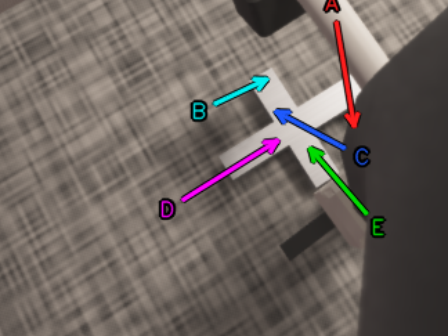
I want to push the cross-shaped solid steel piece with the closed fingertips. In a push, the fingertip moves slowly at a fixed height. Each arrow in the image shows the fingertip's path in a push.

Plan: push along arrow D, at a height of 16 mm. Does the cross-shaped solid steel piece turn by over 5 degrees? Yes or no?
No
